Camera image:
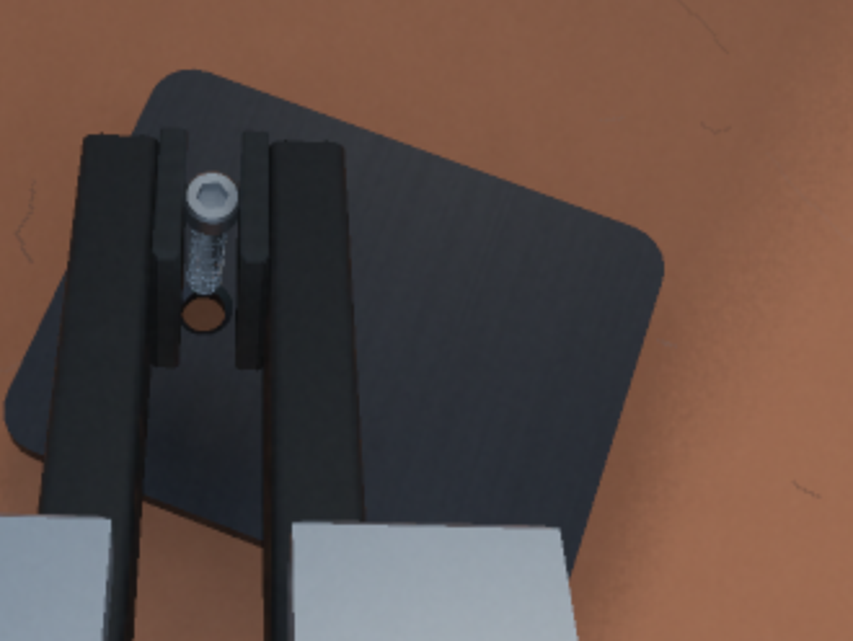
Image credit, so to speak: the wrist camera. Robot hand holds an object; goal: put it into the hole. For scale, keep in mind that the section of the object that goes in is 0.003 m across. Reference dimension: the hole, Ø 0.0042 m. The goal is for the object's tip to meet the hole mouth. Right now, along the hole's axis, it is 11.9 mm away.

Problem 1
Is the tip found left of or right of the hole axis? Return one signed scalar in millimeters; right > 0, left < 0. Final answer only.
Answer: 0.0

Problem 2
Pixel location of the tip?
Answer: x=204, y=280

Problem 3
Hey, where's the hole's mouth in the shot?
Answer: x=203, y=307

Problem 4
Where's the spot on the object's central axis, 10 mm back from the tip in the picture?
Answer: x=209, y=230

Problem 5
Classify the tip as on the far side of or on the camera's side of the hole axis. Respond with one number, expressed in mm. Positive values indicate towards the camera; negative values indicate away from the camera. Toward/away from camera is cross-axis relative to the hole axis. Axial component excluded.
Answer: 2.1

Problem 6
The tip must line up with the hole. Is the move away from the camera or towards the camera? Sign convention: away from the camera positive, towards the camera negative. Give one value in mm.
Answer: 2.1

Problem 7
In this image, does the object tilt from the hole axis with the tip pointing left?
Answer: yes

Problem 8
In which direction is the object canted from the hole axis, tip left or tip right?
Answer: left

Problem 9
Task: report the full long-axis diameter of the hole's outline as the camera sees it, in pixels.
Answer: 44

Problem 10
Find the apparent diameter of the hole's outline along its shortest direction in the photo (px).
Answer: 40

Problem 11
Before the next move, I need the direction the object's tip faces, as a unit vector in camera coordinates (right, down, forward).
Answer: [-0.09, 0.43, 0.90]

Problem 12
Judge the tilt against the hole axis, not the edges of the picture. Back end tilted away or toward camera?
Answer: away

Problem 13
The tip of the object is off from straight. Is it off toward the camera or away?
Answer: toward

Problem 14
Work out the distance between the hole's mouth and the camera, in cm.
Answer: 15.9 cm

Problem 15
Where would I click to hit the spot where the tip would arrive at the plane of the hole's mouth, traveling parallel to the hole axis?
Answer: x=203, y=328
